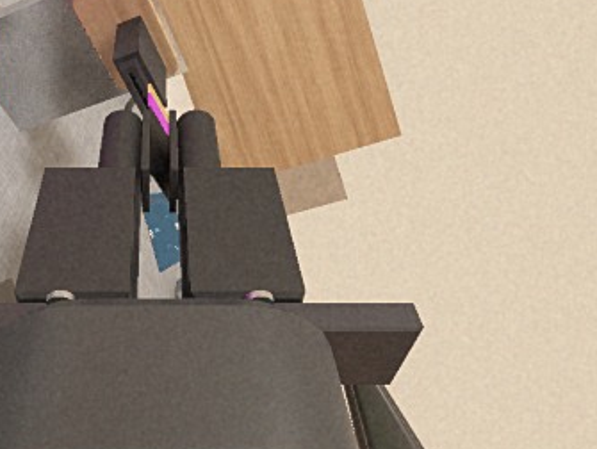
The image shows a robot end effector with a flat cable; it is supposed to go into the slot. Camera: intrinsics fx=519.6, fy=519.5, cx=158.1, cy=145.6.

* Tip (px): (158, 101)
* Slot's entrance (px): (140, 92)
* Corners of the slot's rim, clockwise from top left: (127, 74), (131, 72), (151, 110), (148, 112)
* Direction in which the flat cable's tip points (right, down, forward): [-0.01, -0.73, 0.68]
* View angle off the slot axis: 34°
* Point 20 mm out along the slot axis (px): (138, 129)
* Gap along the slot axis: 7.8 mm
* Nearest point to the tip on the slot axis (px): (139, 106)
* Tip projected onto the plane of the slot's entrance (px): (158, 88)
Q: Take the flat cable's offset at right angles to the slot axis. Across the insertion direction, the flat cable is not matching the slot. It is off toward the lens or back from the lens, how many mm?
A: Toward the lens, 2.1 mm.
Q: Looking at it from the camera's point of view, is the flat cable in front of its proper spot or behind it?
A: front
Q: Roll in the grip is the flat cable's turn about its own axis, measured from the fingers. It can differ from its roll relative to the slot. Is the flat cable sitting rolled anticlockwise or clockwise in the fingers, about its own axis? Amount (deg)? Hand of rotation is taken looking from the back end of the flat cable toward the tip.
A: Anticlockwise, 23°
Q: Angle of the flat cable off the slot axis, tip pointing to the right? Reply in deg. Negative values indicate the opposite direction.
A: -1
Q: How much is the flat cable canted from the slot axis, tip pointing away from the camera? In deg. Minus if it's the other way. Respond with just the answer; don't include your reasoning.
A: -7
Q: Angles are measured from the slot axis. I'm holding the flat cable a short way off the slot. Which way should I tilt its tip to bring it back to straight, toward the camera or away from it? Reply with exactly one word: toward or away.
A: away
